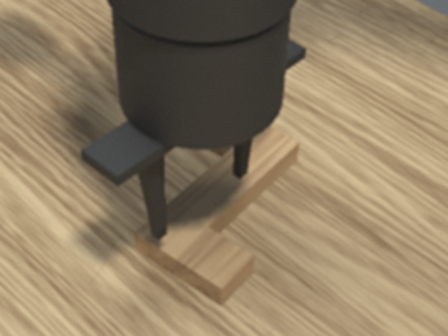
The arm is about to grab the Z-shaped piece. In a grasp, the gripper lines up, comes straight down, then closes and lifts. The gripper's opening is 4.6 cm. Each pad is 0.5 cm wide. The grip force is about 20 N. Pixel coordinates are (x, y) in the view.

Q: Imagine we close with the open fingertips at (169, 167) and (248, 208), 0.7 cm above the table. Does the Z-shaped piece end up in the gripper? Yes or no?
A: Yes
